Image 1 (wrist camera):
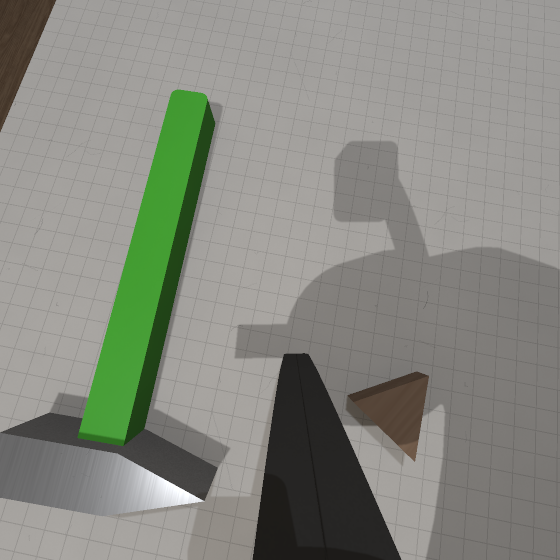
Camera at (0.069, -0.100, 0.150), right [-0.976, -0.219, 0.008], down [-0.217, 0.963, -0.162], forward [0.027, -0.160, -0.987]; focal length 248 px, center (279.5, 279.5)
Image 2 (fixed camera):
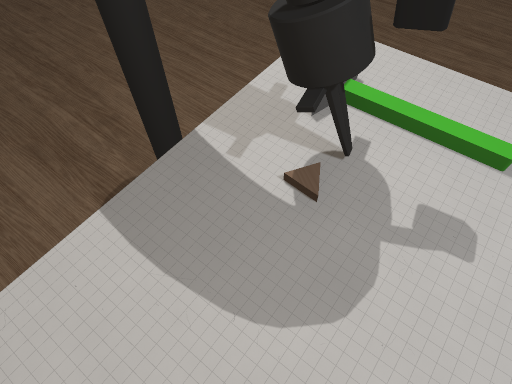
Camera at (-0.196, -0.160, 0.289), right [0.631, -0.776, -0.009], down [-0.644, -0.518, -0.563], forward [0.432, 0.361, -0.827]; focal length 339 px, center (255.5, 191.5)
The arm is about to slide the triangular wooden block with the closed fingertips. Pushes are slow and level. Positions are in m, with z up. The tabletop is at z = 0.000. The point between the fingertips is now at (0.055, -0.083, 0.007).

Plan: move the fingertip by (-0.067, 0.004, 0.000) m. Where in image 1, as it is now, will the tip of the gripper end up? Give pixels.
(413, 390)

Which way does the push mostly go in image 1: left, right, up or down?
right

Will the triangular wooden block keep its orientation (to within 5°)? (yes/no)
no

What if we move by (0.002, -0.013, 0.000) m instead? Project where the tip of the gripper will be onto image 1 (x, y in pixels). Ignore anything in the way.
(297, 332)
